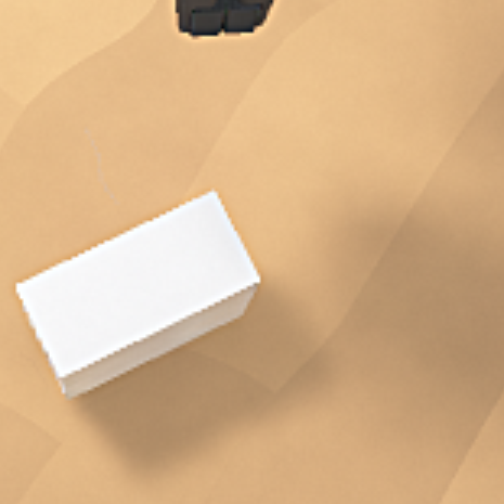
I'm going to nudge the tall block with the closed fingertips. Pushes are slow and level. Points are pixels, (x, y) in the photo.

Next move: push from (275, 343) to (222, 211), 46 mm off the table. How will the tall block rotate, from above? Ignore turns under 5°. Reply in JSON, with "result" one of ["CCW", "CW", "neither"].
{"result": "CCW"}
